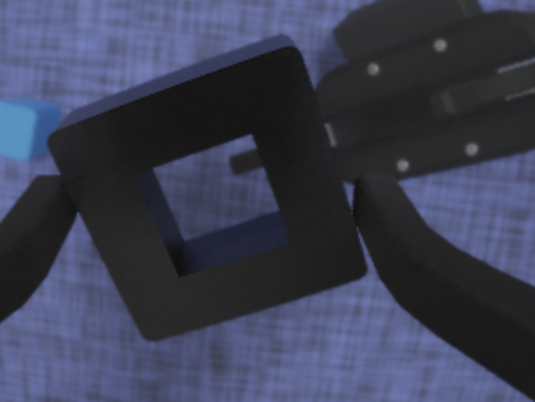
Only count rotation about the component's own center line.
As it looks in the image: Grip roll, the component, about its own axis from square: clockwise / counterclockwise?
Counterclockwise
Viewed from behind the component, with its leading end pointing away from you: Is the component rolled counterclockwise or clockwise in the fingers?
Counterclockwise
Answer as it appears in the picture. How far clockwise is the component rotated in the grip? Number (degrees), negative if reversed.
-20
